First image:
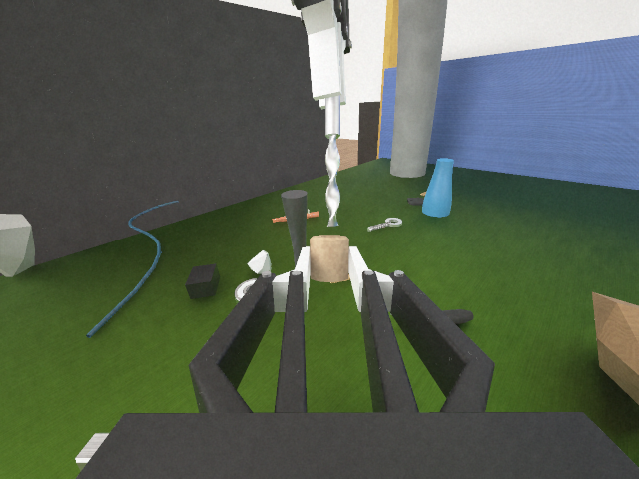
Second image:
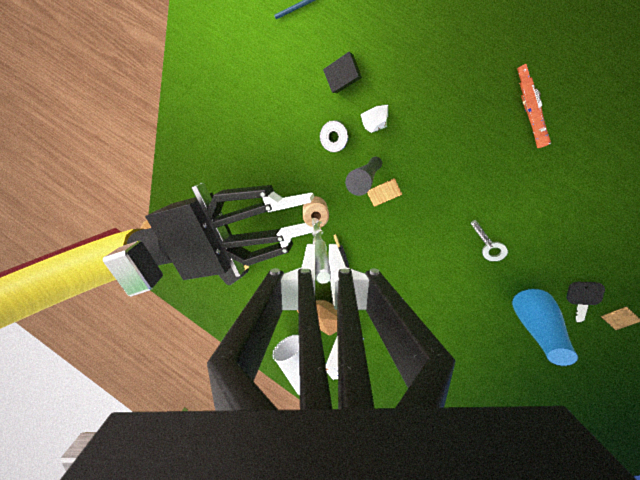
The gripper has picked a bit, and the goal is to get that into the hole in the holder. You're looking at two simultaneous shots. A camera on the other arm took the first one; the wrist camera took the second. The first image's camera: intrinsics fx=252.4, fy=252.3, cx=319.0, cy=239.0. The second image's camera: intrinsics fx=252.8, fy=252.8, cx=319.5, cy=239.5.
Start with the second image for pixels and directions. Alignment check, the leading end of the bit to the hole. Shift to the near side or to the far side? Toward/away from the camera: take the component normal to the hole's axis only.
Near side
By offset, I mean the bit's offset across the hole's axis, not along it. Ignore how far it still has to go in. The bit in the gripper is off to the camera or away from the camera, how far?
Away from the camera, 2.7 mm.
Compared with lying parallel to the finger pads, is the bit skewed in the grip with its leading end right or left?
Left
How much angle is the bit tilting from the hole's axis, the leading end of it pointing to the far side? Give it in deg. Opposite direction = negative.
0
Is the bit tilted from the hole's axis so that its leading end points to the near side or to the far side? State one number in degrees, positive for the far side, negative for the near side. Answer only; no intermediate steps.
0
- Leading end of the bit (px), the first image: (333, 225)
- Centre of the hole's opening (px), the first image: (329, 236)
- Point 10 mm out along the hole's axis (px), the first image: (329, 221)
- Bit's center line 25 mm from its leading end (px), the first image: (333, 188)
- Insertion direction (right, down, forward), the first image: [0.01, 1.00, 0.09]
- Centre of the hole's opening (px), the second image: (316, 216)
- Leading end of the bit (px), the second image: (316, 221)
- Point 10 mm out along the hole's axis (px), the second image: (316, 219)
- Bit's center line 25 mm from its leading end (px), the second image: (317, 230)
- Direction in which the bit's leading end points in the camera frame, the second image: [-0.05, -0.39, 0.92]
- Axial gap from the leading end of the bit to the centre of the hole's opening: 7.1 mm
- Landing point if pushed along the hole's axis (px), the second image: (316, 218)
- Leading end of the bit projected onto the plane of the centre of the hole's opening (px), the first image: (333, 236)
